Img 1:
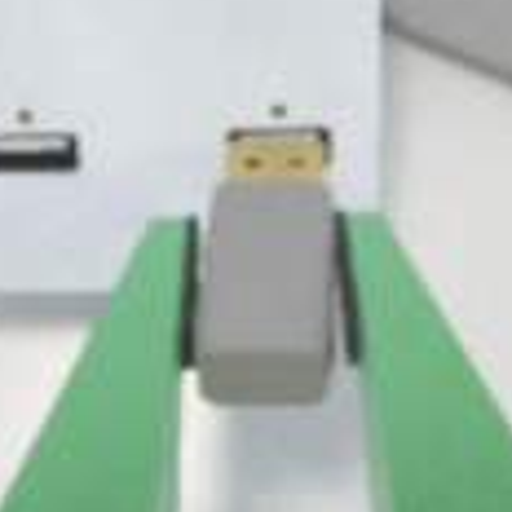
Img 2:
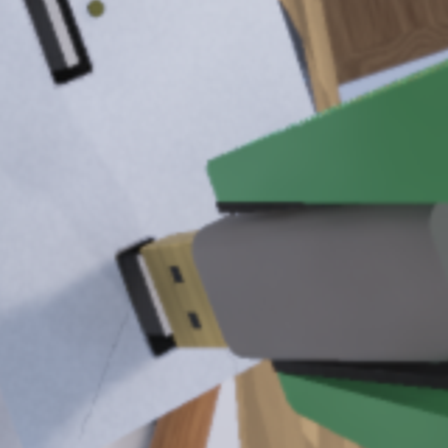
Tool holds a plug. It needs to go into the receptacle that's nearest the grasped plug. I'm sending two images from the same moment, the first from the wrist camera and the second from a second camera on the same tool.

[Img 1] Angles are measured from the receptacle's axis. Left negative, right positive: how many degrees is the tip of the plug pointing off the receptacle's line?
3°
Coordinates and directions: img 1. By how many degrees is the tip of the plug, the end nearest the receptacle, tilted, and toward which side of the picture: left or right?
3° to the right
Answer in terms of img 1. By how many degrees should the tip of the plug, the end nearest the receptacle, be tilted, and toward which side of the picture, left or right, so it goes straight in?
3° to the left
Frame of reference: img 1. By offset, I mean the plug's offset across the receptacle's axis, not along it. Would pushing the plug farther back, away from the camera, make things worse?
No
